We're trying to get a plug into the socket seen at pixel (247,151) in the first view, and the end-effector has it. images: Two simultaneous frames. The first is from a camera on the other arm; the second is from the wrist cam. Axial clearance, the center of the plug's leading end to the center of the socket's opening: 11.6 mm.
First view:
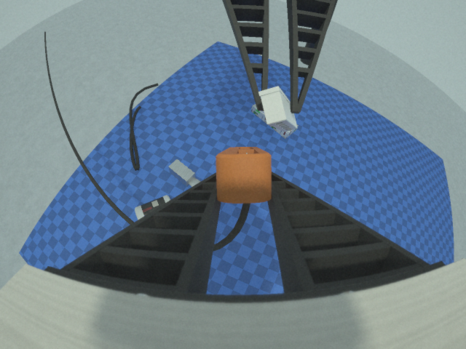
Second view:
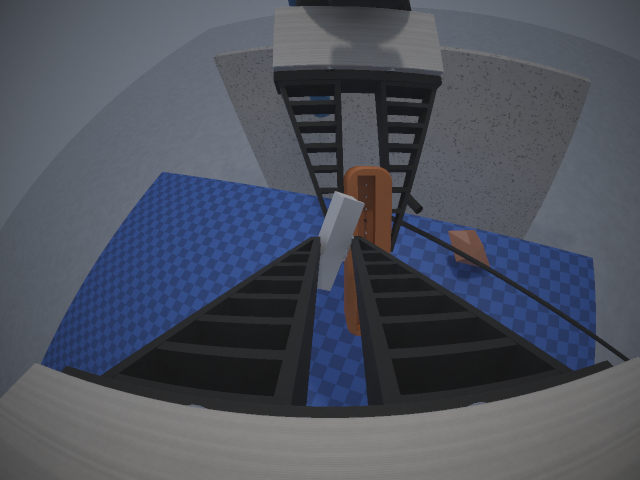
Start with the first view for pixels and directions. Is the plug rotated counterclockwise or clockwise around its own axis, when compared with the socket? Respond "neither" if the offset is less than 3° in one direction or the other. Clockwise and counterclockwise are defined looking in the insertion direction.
Clockwise
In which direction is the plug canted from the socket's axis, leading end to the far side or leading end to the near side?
Near side
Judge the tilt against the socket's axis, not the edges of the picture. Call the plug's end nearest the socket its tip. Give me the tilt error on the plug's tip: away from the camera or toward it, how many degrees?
Toward the camera, 6°
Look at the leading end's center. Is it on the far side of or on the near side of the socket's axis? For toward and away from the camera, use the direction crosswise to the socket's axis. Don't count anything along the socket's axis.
Far side
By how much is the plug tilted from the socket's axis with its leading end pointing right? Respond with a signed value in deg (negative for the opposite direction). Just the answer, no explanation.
+11
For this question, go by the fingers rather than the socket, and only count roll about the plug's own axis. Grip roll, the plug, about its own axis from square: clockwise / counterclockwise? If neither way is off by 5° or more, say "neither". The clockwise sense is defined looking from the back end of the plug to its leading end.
Clockwise
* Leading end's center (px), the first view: (284, 126)
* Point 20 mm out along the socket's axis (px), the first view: (246, 108)
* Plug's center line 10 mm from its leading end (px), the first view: (280, 108)
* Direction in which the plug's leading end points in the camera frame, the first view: [0.20, 0.98, 0.02]
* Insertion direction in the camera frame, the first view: [0.02, 0.99, 0.15]
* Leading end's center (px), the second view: (328, 234)
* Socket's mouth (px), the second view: (366, 216)
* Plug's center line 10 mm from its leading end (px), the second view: (334, 242)
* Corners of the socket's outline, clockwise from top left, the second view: (357, 175), (375, 175), (374, 254), (357, 254)
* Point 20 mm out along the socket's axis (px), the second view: (374, 224)
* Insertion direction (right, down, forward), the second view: [-0.04, -0.25, 0.97]
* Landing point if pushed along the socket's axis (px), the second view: (327, 228)
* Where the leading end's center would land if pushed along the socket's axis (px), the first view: (285, 150)
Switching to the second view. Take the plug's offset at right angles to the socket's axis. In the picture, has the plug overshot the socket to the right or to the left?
It has overshot to the left.
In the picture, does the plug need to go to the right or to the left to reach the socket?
It needs to go to the right.
